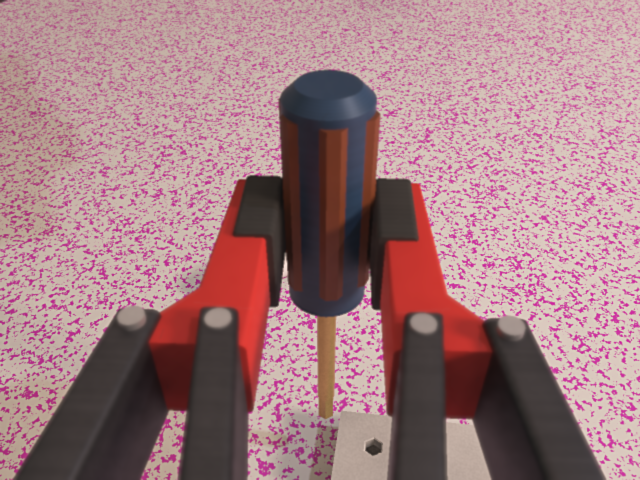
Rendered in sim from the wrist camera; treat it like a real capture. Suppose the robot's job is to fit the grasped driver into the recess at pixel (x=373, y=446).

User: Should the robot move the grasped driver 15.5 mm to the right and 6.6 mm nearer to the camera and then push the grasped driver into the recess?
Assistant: No. Roll the grasped driver 6.5° clockwise, as seen from its tail end. Then make that move, and slide it straight in.
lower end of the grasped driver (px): (325,412)
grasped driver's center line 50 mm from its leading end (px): (326,305)
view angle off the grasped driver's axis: 34.3°
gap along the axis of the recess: 9.5 mm
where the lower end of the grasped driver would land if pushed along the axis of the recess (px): (326,428)
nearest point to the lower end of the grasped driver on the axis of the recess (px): (374,431)
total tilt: 2.6°
